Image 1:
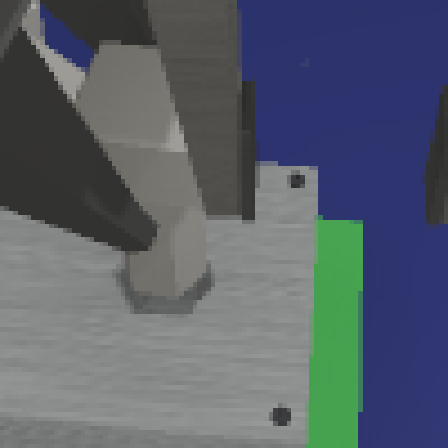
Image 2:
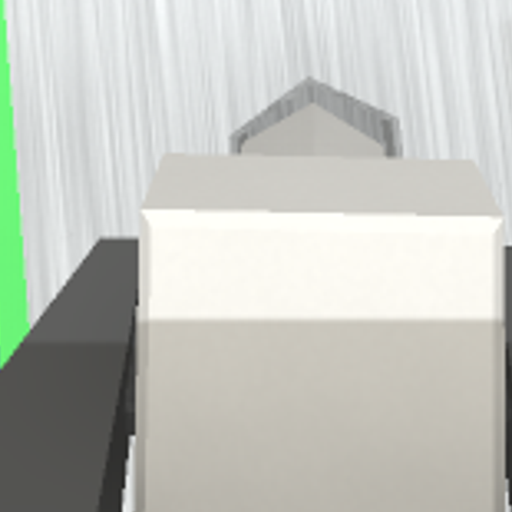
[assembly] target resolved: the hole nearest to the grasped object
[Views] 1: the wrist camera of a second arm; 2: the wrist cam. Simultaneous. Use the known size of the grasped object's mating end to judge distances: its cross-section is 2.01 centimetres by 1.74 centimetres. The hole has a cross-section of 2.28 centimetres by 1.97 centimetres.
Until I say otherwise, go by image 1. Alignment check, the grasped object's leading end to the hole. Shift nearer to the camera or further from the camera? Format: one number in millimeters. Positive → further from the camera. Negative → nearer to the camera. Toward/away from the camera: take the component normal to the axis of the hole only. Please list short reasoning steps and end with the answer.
Image 1: tip at [165, 268], hole at [165, 276]
Image 2: tip at [312, 184], hole at [319, 178]
Let g be the gap along the axis, d the offset away from image 1's camera, and s the offset to the right in image 1
s ≈ 0.2 mm
In image 1 it looks 1.9 mm out along the axis: 0.6 g + 0.8 d = 1.9
In image 2 it looks -1.0 mm across the axis (right is positive): -0.98 d - 0.19 s = -1.0
Solving: g = 1.9 mm, d = 1.0 mm
Answer: -1.0
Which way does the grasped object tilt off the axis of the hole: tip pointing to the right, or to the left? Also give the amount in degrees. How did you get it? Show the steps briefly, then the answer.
Tip at [165, 268]
50 mm back along its center line: [150, 111]
If it were straight, that would be at [155, 113]
The difference has a component of 5.1 px to the left
At about 5.08 px/mm, that's 5.1 / 5.08 = 1.0 mm
Its tail end leans asin(1.0 / 50) = 1° that way, so its tip points to the right
Answer: 1 deg right
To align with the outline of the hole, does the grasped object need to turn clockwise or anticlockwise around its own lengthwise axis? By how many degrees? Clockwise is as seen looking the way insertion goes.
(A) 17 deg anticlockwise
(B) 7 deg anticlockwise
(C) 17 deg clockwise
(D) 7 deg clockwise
B
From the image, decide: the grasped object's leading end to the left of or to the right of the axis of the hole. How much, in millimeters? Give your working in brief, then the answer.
Tip at [165, 268], hole at [165, 276]
Gap along the axis ≈ 1.9 mm
Pushed straight in, it lands at [165, 273]
Its miss has a component of 0.7 px to the right
Scale that way ≈ 4.28 px/mm
Offset = 0.7 / 4.28 = 0.2 mm
Answer: 0.2 mm right
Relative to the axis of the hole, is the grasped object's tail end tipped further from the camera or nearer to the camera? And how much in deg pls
1 deg further
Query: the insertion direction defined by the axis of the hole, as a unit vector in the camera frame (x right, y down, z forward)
[-0.03, 0.58, 0.81]
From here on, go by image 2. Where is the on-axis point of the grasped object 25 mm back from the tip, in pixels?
[314, 259]
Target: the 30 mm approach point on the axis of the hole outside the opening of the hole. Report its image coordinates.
[327, 263]
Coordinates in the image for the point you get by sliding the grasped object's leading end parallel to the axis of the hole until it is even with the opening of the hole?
[311, 179]
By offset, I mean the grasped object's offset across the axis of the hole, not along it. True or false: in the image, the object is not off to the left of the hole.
False
